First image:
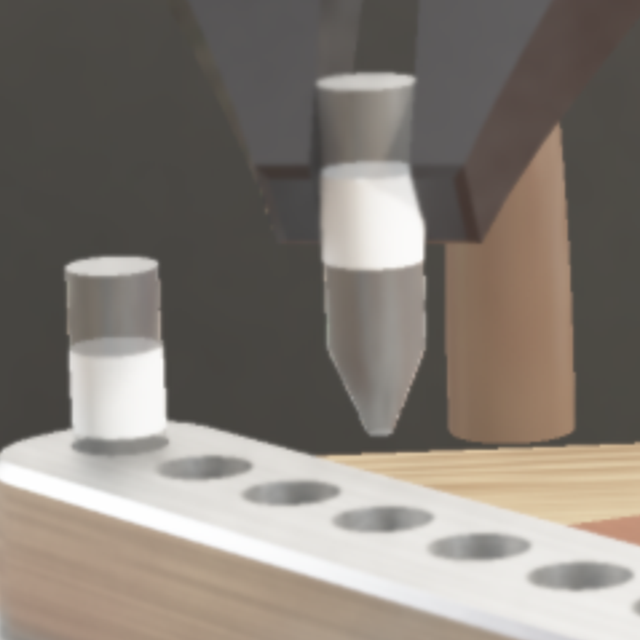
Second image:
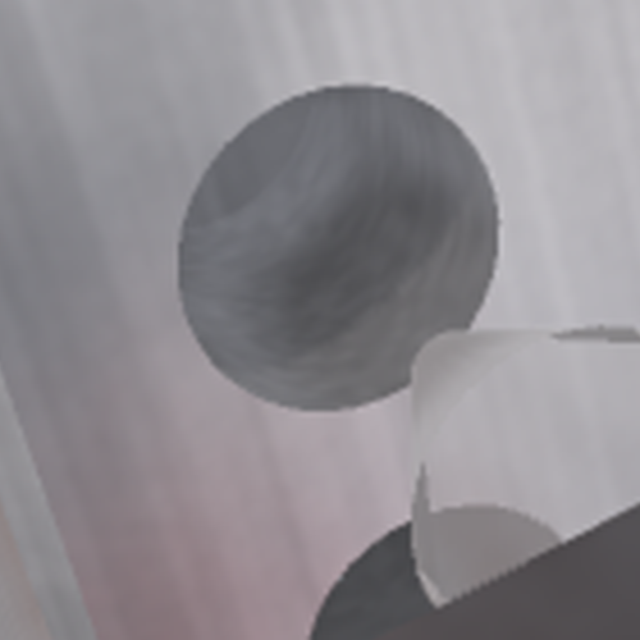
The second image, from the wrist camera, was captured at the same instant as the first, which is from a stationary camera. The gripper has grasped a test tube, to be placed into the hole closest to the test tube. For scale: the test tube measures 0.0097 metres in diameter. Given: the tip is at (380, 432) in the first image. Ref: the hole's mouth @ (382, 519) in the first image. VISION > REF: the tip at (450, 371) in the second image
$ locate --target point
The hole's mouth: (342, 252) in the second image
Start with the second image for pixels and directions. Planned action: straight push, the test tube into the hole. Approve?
Yes. It's lined up and straight, so guide it straight in.
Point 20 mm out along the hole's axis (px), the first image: (375, 322)
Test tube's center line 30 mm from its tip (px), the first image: (368, 132)
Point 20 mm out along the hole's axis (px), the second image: (626, 527)
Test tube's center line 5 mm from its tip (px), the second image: (523, 441)
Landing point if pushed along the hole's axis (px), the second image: (337, 260)
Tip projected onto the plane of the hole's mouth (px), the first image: (383, 518)
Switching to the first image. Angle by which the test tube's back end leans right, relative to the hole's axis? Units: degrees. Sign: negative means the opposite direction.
0
